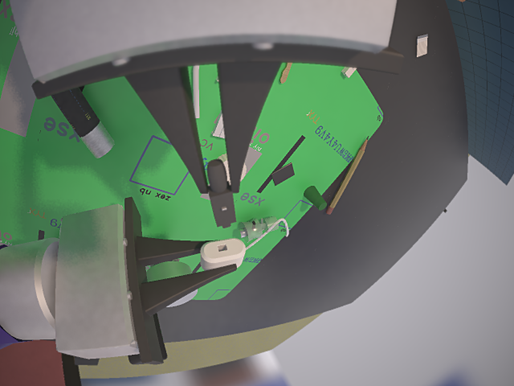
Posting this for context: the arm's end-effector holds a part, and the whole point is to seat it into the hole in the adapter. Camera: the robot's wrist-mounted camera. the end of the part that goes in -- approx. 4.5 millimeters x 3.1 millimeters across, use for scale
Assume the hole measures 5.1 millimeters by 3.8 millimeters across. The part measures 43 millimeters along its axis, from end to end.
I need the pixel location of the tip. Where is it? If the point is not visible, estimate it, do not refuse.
(226, 226)
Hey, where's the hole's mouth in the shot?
(222, 247)
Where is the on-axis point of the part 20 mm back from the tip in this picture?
(221, 201)
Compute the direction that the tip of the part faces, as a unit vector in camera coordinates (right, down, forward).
[0.00, 0.65, 0.76]
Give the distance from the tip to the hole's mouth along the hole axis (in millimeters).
22.2
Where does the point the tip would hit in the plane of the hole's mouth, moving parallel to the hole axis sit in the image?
(222, 247)
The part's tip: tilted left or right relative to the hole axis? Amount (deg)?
11° right
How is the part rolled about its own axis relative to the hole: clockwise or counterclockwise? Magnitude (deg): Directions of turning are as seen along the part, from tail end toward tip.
Can't tell exactly from this view: probably between 29° clockwise and 6° counterclockwise. I'd look again from closer, or from another side.
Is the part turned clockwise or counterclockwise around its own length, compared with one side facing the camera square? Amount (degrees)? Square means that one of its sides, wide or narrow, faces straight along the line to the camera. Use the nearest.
Unclear from this view: somewhere between 16° clockwise and 20° counterclockwise. A closer look or another angle would help.
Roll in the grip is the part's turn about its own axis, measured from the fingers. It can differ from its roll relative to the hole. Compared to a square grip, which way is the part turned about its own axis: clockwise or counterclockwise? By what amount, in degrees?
Hard to tell from this view: somewhere between 2° counterclockwise and 37° counterclockwise. I'd look again from closer, or from another side.
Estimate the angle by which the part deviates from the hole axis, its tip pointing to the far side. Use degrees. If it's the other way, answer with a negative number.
4
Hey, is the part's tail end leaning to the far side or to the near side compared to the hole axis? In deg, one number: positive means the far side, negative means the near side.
-4
